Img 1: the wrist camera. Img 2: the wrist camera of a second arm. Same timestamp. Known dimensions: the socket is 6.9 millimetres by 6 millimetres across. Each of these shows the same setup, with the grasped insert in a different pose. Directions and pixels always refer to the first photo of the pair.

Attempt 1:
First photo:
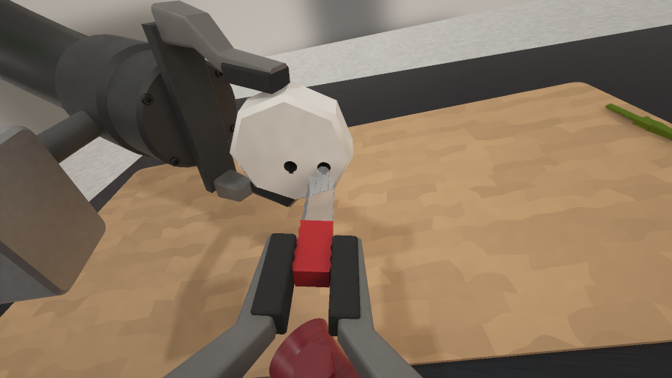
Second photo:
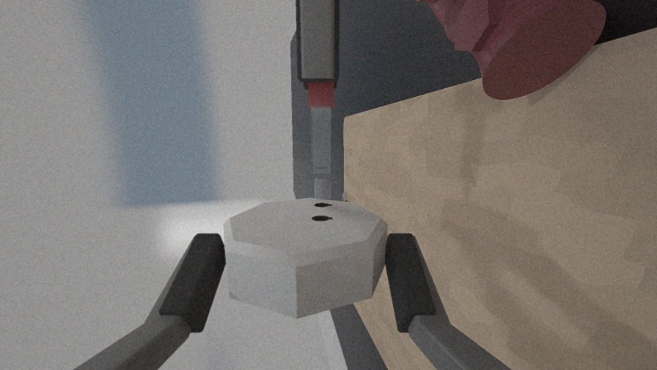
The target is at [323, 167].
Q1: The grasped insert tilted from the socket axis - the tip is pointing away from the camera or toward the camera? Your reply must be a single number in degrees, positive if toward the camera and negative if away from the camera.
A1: 0
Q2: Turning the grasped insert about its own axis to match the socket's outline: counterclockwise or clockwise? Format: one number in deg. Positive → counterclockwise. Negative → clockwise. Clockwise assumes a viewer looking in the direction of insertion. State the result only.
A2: 0
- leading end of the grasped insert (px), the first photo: [323, 171]
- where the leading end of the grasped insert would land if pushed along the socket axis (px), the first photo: [323, 167]
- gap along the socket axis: 2.6 mm

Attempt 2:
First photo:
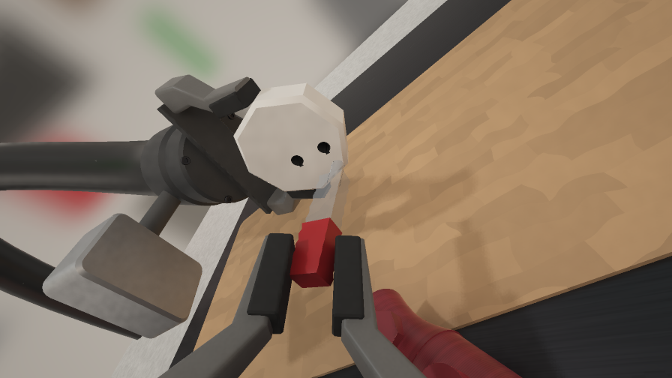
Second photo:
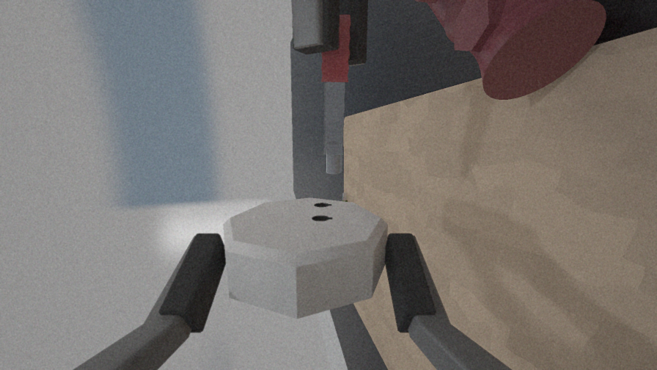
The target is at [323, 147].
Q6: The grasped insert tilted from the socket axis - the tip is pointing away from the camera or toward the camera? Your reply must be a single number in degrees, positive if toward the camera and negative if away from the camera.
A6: 6
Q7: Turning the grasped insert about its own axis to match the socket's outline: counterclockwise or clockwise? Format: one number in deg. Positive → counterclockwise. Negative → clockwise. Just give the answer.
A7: 2
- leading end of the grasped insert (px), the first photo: [338, 164]
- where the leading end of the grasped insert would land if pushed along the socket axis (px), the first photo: [339, 149]
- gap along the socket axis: 11.8 mm
